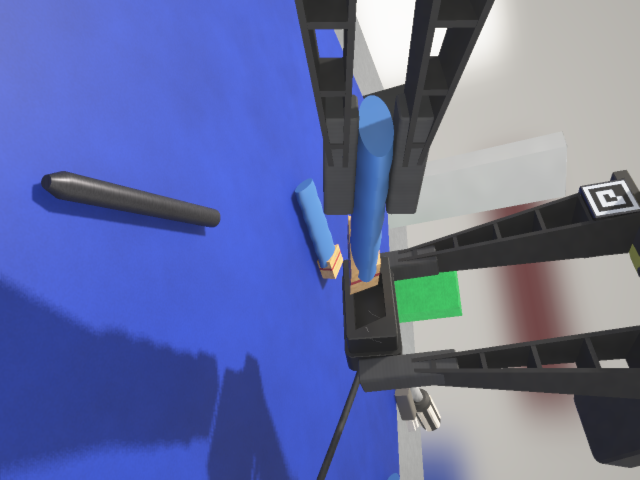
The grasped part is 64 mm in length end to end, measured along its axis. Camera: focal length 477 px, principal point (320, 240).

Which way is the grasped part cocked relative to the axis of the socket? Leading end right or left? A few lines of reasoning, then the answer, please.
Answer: Leading end at (362, 265)
50 mm back along its center line: (371, 164)
If it were straight, that would be at (349, 166)
The difference has a component of 22.2 px right
At about 3.46 px/mm, that's 22.2 / 3.46 = 6.4 mm
Its tail end leans asin(6.4 / 50) = 7° that way, so its leading end points left
=> left

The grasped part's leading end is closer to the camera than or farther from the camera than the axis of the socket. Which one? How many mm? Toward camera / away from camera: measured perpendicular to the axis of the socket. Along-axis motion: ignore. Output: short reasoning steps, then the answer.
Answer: Leading end at (362, 265), socket at (368, 295)
Gap along the axis ≈ 8.3 mm
Pushed straight in, it lands at (363, 278)
Its miss has a component of 17.0 px farther from the camera
Scale that way ≈ 2.22 px/mm
Offset = 17.0 / 2.22 = 7.7 mm
=> 7.7 mm farther

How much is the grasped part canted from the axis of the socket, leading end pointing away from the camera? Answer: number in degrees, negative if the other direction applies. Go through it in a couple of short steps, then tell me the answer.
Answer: If it were straight, the grasped part would be seen about 36° from end-on
It's seen about 36° from end-on
Its tail end leans 36 - 36 = 0°
=> 0

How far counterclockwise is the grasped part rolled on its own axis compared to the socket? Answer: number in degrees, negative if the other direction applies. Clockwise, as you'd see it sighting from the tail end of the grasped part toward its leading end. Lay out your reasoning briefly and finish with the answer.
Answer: Across its leading end, its midline runs from (349, 266) to (374, 265)
Matched to the socket, that would run from (349, 266) to (374, 265)
So it's rolled about 0°
=> 0
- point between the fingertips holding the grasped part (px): (368, 202)
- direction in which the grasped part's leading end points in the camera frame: [0.01, 0.63, 0.77]
